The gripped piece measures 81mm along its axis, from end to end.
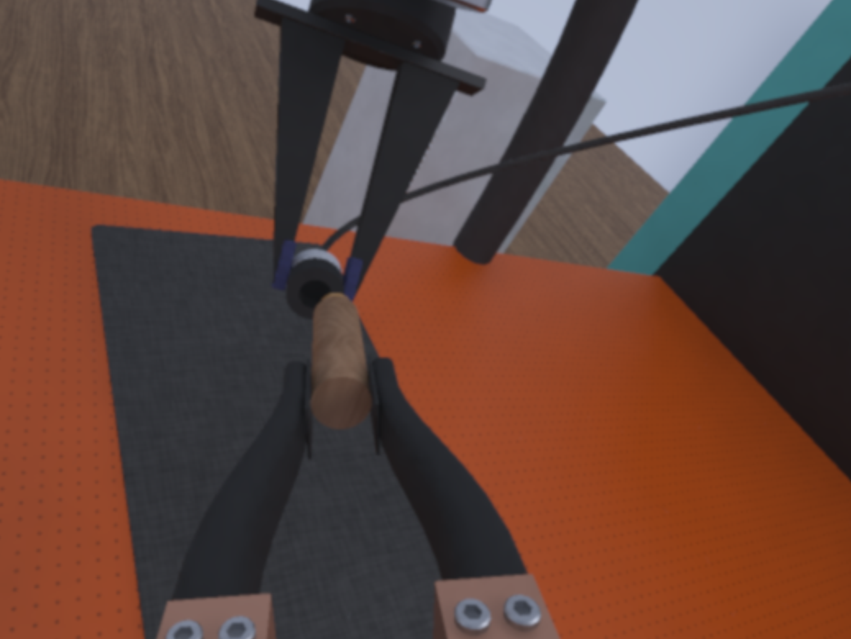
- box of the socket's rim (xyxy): [299, 279, 331, 308]
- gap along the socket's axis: 27.2 mm
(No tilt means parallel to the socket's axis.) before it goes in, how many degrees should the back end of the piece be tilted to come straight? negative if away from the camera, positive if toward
-7°
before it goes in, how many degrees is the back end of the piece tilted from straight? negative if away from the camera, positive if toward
+7°
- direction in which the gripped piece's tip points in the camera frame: [-0.07, -0.38, 0.92]
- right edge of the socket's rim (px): (331, 293)
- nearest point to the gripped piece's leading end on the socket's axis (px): (316, 322)
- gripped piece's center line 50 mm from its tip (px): (338, 358)
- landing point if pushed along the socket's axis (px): (332, 279)
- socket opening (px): (315, 294)
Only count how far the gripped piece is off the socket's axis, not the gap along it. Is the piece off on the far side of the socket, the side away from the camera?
No
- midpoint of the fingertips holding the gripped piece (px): (339, 379)
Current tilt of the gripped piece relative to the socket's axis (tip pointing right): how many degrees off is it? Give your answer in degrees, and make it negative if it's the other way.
1
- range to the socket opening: 28.6 cm
